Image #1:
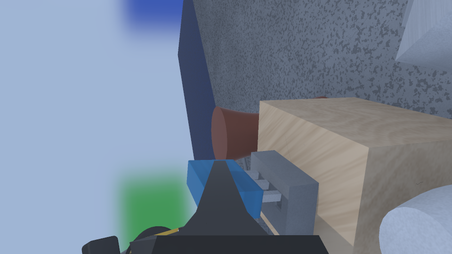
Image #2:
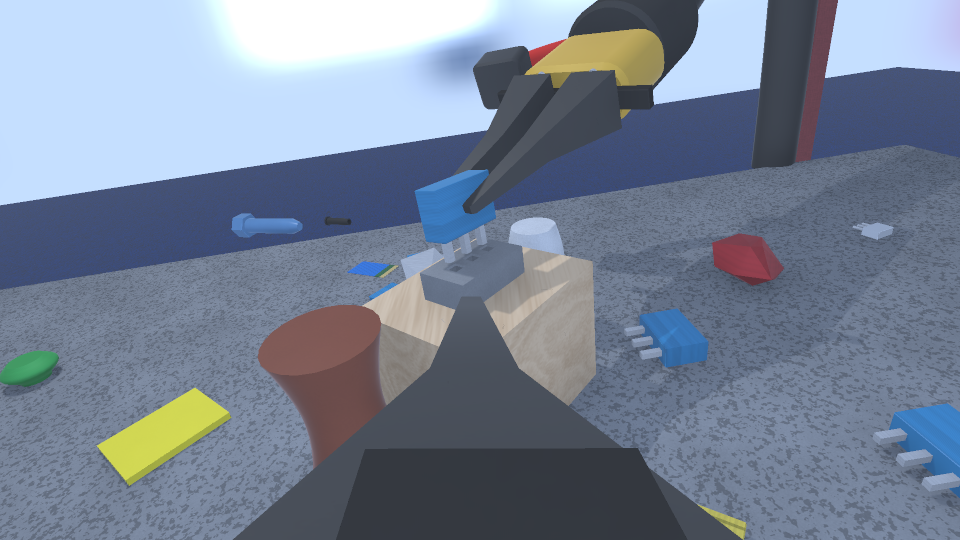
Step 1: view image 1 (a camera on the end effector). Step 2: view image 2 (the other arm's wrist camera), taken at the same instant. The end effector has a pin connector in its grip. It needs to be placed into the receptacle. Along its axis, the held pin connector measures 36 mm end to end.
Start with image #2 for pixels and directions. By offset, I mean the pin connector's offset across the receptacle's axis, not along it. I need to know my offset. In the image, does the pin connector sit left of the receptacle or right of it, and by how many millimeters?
Left of it, 2.2 mm
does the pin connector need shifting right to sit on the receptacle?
yes
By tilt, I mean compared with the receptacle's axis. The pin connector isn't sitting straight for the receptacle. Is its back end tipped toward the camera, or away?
Away
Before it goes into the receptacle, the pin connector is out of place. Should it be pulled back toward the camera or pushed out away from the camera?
Pulled back
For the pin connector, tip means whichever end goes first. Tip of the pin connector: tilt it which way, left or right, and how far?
2° to the left
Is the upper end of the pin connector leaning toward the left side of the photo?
Yes
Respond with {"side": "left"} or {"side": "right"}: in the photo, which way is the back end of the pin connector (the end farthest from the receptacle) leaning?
{"side": "left"}
